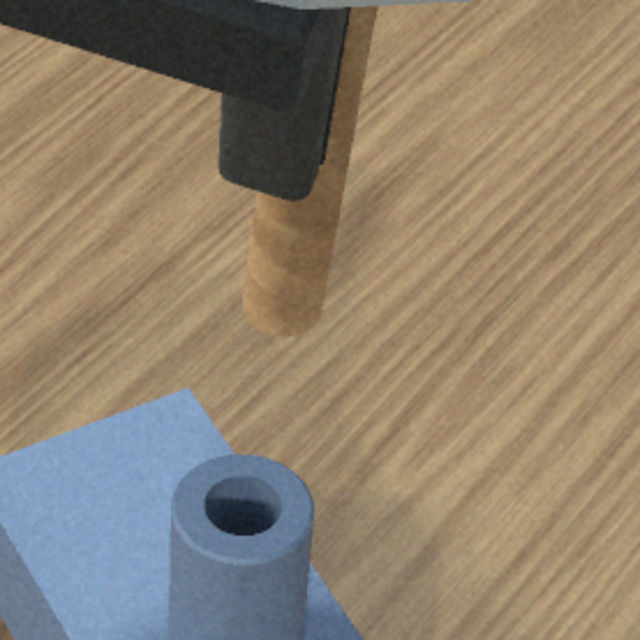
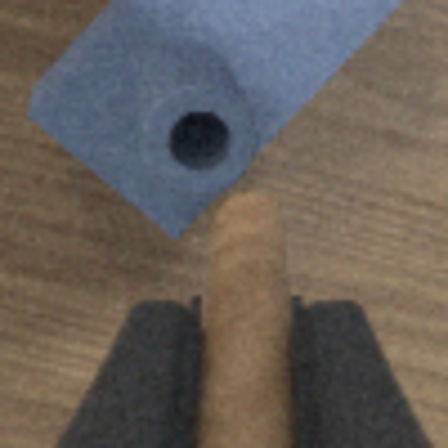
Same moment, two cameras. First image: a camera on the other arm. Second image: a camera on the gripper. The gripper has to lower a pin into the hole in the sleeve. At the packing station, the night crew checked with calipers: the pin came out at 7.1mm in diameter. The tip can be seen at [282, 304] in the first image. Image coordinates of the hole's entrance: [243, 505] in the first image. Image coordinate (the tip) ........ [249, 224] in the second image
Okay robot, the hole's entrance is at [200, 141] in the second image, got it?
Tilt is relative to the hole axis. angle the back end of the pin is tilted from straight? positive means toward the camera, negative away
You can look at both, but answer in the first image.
+8.1°
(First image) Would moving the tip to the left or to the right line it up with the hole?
left
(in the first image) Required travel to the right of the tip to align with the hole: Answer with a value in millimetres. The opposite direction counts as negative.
-2.4
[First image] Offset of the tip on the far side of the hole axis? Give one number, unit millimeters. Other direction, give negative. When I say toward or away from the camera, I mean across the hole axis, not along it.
2.5
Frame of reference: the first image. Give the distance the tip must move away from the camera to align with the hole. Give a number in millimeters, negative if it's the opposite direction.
-2.5
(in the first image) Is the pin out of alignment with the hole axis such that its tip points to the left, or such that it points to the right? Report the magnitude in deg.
3.0° left
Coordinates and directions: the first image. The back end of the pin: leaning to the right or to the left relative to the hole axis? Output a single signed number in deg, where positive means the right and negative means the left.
3.0
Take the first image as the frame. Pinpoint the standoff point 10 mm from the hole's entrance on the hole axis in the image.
[247, 435]
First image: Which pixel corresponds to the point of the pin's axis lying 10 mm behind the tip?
[293, 233]
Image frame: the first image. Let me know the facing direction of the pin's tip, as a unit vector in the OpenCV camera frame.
[-0.13, 0.58, 0.80]
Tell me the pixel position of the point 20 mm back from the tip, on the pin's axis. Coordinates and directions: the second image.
[247, 323]
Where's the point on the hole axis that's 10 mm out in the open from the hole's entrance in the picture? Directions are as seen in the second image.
[207, 166]
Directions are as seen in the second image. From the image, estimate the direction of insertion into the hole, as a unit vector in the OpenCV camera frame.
[-0.16, -0.30, 0.94]
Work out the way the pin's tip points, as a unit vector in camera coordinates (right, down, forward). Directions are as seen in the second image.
[-0.04, -0.38, 0.92]
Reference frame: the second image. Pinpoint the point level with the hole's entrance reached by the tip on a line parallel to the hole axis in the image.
[226, 154]
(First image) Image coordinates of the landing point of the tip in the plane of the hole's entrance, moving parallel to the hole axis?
[269, 487]
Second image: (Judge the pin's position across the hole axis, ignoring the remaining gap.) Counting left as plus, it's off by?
-2.5 mm
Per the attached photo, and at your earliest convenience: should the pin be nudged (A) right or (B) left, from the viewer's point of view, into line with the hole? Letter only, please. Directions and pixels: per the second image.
B
